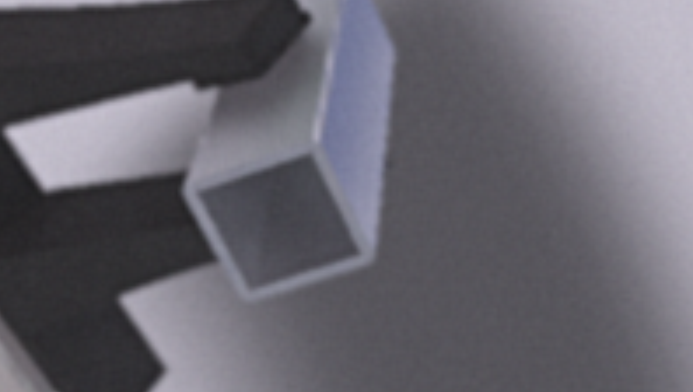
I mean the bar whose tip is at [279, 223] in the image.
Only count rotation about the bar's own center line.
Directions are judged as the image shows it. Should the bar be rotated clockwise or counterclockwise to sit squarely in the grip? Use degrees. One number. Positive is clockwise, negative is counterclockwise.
-4
